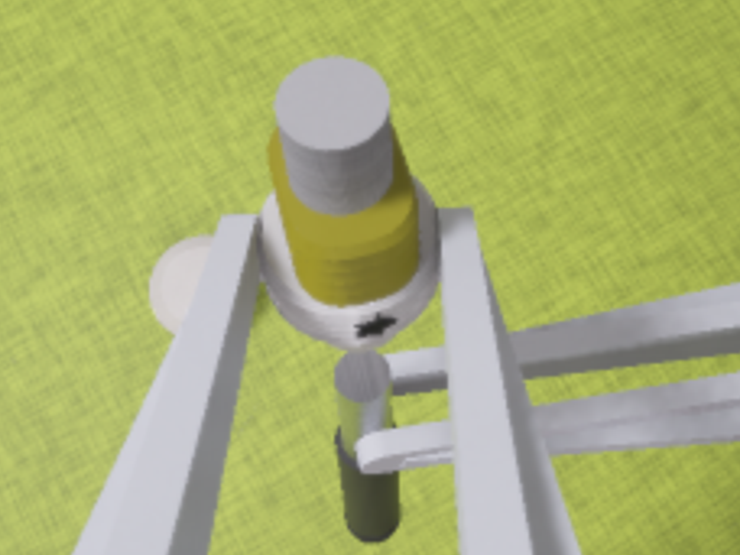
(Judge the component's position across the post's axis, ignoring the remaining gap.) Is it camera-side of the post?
No.

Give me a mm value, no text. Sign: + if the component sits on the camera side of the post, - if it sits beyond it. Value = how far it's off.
-1.7

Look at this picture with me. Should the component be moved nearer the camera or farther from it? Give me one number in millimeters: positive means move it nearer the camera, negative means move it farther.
+1.7 mm
